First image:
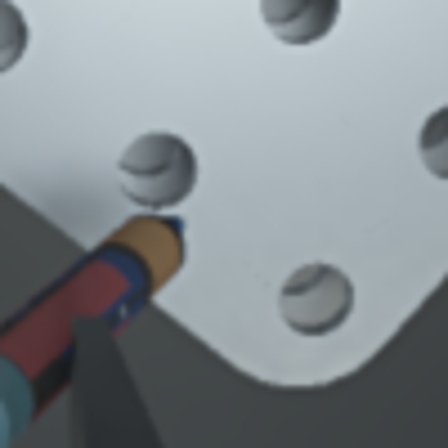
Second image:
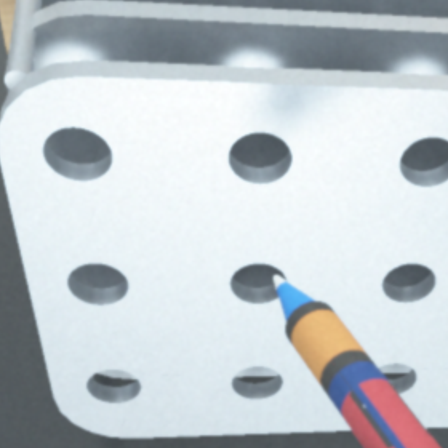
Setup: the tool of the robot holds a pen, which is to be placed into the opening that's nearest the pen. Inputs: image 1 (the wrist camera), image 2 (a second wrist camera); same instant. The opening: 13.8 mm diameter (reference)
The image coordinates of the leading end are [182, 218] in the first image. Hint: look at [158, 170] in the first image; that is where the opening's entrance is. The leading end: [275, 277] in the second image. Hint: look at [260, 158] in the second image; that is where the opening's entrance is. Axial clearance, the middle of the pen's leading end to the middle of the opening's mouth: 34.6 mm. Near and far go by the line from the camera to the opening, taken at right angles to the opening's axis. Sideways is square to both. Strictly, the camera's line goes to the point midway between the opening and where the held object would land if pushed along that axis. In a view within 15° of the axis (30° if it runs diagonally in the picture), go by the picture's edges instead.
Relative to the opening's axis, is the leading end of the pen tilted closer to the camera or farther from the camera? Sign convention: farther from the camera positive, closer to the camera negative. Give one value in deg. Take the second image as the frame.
11
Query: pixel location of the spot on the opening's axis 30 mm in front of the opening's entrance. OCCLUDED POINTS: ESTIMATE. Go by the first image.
[178, 220]
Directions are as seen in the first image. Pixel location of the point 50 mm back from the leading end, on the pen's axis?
[73, 318]
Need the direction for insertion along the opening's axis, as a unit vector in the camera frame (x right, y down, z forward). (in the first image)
[0.00, -0.34, 0.94]
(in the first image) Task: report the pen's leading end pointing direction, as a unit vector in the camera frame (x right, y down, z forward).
[0.37, -0.29, 0.88]
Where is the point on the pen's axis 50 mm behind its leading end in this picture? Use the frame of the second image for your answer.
[388, 429]
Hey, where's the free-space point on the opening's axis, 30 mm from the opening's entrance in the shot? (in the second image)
[269, 255]
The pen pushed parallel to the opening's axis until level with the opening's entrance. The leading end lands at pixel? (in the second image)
[265, 164]
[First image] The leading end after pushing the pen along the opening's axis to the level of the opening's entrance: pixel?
[158, 160]
